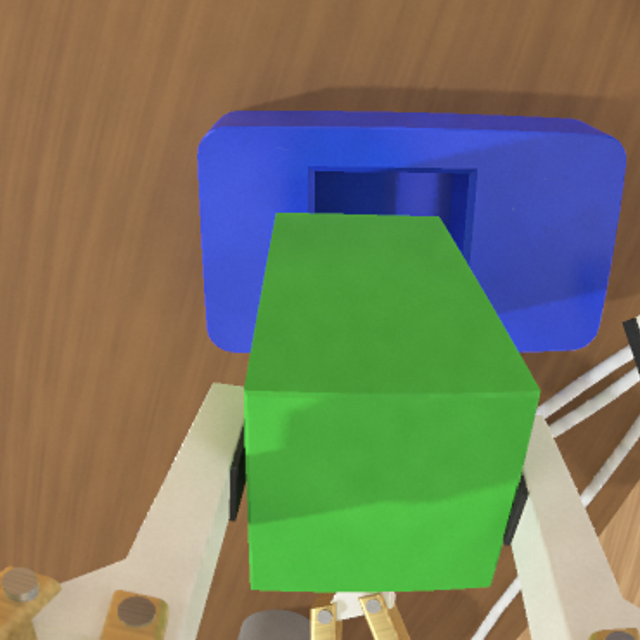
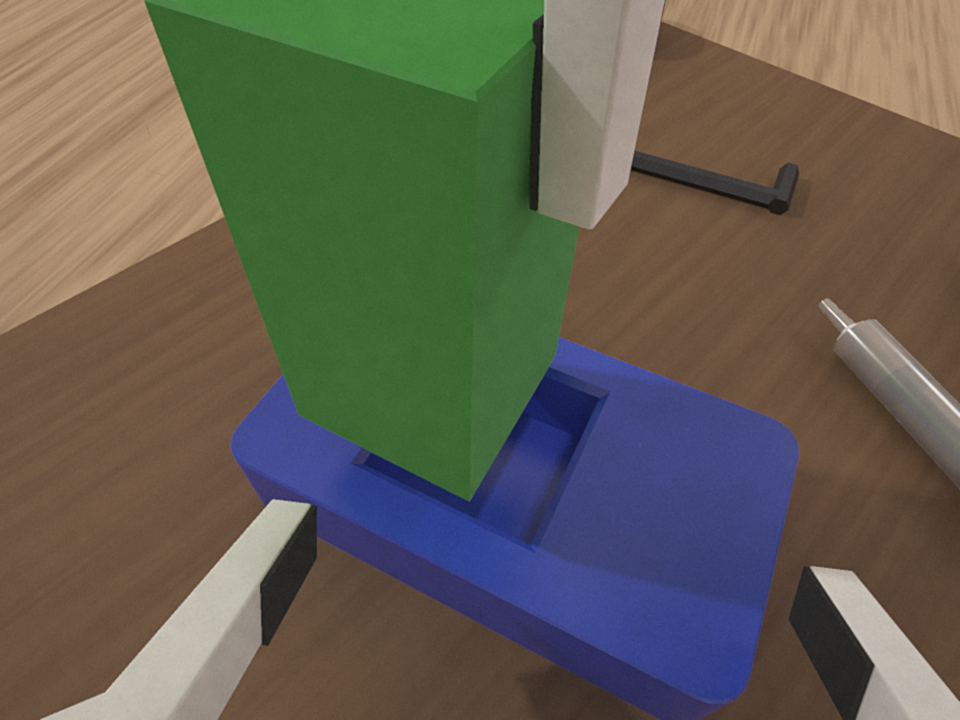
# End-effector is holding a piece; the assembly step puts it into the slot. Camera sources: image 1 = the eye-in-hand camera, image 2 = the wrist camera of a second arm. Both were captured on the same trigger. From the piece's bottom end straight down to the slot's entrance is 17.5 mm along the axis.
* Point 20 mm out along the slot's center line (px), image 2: (487, 380)
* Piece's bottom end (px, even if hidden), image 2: (432, 385)

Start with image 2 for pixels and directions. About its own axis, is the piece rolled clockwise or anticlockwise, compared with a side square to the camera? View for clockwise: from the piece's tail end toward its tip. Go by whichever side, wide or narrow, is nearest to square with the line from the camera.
Clockwise

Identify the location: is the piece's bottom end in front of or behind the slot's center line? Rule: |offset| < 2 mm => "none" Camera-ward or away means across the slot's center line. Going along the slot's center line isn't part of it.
none

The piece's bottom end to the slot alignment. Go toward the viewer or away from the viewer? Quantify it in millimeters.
0.8 mm toward
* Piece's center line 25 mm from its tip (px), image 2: (427, 314)
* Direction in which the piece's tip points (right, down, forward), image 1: [0.01, -0.31, 0.95]
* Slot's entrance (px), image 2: (486, 425)
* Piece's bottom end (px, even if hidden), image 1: (354, 289)
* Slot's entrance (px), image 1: (390, 248)
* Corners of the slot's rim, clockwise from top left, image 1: (314, 173), (470, 175), (458, 315), (313, 315)
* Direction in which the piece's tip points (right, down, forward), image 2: [-0.02, 0.62, 0.79]
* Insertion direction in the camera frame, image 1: [0.02, -0.33, 0.95]

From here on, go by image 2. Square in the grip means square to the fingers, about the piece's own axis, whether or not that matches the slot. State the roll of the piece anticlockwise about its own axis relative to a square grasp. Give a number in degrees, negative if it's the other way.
3.6
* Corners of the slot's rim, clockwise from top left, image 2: (450, 333), (601, 393), (531, 541), (361, 460)
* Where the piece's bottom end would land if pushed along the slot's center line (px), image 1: (351, 265)

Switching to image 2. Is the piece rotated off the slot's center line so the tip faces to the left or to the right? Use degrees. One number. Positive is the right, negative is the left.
-1.0

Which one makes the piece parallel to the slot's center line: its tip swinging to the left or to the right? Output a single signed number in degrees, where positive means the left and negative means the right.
-1.0
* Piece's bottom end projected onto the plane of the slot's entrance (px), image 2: (436, 425)
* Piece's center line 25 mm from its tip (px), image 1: (360, 330)

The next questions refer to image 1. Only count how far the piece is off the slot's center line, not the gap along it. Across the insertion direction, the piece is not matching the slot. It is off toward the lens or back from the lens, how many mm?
Back from the lens, 3.1 mm.

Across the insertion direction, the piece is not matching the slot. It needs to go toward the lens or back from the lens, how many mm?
Toward the lens, 3.1 mm.
